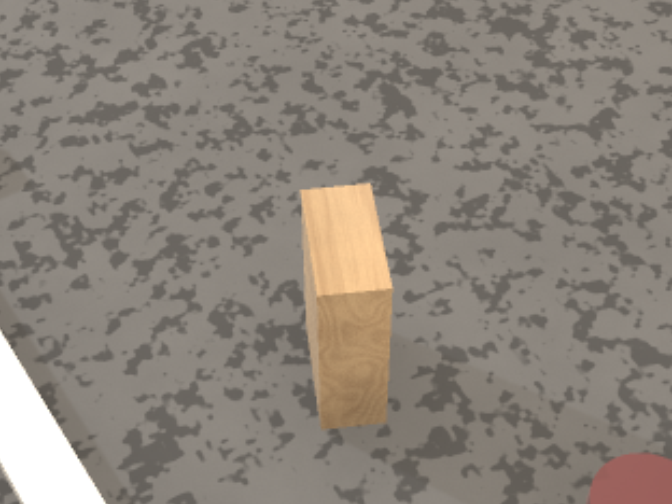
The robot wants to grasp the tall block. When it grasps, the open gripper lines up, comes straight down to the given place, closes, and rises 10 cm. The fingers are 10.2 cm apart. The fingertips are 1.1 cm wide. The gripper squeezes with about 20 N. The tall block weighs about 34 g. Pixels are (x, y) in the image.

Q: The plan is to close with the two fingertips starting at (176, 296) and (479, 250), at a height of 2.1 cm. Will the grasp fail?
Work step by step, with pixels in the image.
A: Way in: clear.
The fingers overlap it by 4.5 cm from their tips.
Width at the pads: 2.0 cm
Once gripped, the pads press on it head-on.
Weight: about 34 g
Center of mass: (344, 310), 2.2 cm horizontally from the middle of where it's gripped
The pads can hold that.
Answer: No
